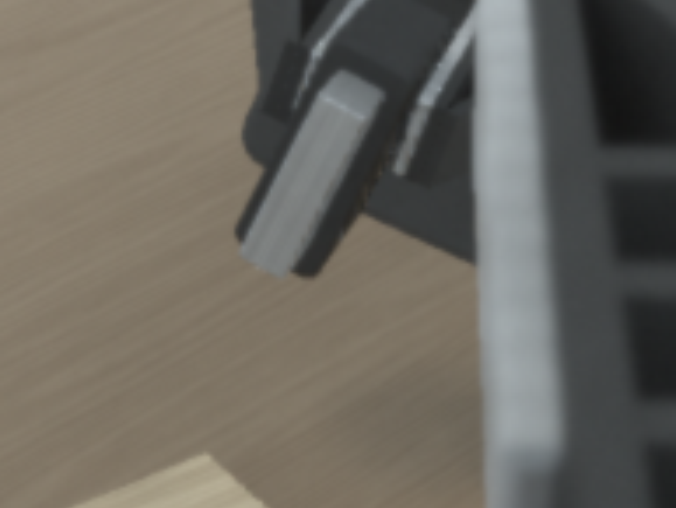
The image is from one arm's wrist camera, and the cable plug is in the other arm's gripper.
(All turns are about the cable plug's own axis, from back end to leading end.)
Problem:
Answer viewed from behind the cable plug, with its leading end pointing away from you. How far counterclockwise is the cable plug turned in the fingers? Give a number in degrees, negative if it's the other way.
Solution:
4
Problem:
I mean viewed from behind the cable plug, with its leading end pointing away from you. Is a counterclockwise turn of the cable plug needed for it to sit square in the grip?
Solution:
no
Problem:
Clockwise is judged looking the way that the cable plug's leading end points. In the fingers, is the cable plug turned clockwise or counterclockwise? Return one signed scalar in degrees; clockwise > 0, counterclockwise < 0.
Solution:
-4
